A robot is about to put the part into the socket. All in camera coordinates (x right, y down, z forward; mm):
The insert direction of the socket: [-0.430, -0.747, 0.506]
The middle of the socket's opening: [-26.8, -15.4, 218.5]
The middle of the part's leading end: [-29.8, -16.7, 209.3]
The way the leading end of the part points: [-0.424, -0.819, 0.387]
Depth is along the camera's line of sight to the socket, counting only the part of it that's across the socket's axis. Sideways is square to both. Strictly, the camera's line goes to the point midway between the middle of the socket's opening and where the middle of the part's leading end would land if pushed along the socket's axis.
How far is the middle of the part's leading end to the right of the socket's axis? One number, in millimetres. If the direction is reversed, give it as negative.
-2.9

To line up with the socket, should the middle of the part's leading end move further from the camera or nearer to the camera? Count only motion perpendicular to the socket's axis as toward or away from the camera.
Further

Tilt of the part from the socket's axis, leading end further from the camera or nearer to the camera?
Nearer
